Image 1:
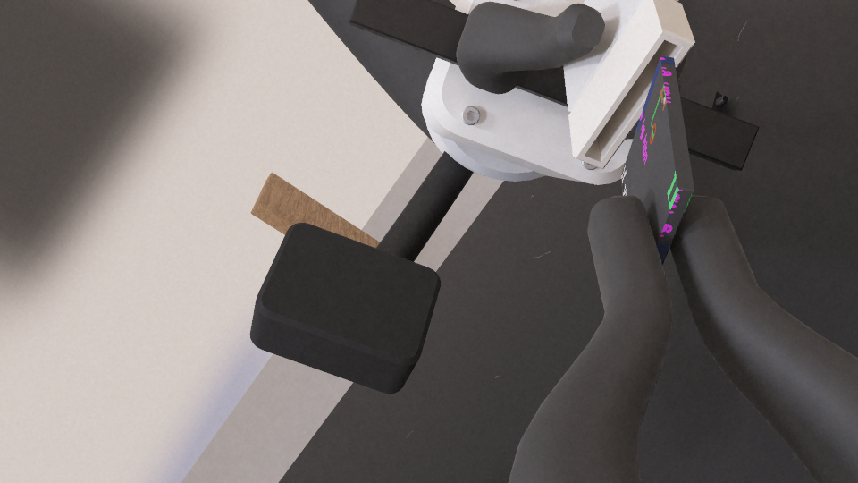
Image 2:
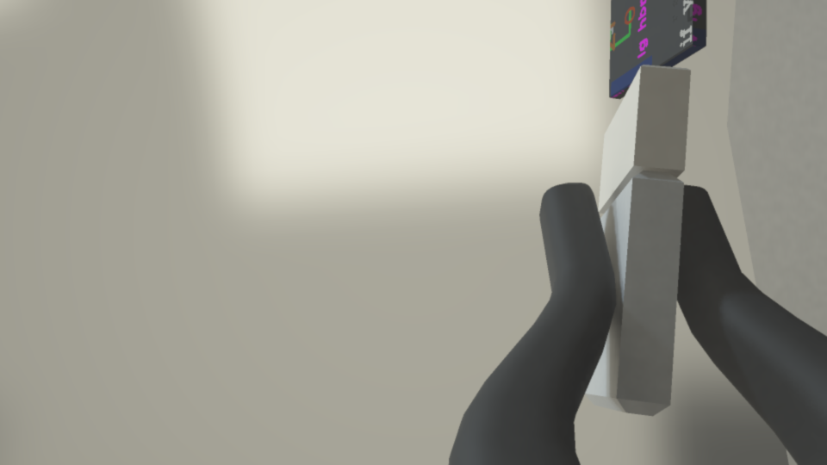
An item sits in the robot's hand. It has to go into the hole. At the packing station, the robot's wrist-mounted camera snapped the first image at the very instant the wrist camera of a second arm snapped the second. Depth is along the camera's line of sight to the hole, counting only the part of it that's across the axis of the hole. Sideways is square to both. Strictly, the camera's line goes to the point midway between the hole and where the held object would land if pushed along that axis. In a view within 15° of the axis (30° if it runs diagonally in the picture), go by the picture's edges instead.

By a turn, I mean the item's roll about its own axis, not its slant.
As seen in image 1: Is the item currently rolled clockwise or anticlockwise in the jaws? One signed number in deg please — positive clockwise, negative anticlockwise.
5
